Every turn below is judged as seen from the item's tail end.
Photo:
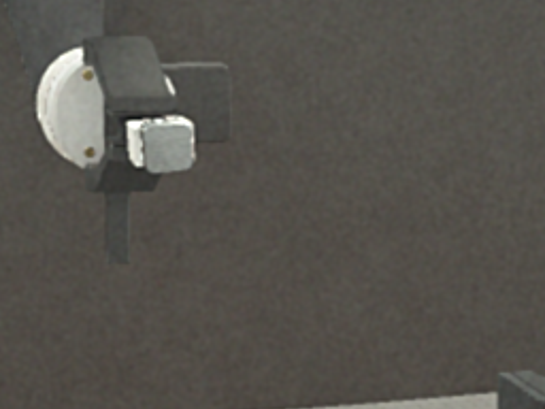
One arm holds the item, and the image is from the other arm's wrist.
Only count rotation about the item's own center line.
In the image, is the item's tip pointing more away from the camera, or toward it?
toward
